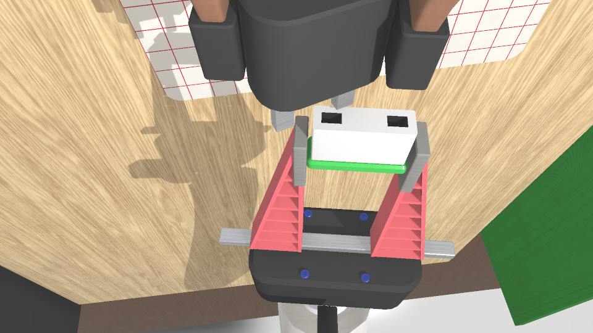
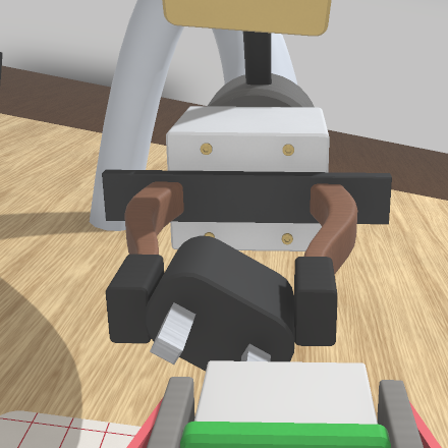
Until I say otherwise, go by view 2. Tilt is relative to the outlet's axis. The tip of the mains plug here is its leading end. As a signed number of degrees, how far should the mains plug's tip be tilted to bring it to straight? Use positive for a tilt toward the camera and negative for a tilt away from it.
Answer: -3°
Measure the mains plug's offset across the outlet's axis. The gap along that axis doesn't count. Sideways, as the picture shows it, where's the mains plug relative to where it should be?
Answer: Too far left
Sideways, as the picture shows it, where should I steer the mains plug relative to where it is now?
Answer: Further right
